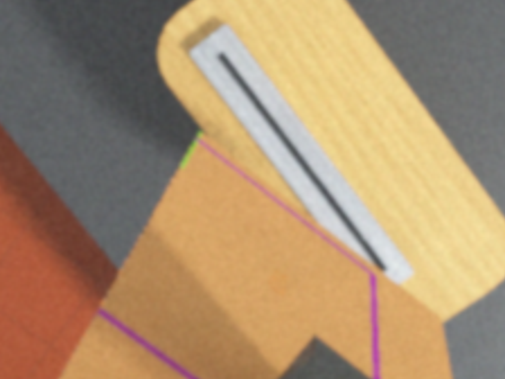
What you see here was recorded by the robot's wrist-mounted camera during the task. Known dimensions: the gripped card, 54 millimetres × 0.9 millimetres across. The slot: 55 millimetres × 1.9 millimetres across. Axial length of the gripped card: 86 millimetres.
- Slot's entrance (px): [303, 165]
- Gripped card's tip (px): [321, 227]
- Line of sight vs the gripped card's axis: 21°
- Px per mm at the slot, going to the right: 5.0
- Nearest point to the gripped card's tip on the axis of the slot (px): [302, 192]
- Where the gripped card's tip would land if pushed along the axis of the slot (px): [321, 196]

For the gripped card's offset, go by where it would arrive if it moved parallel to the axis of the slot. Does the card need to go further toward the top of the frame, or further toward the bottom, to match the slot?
Further toward the top

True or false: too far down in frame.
True

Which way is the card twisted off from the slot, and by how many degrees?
Counterclockwise, 14°

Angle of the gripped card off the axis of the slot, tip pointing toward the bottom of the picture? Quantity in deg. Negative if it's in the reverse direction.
-6

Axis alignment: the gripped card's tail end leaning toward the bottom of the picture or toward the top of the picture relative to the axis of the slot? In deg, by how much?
Down, 6°

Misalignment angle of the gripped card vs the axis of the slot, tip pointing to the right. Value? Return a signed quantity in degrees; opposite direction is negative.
2
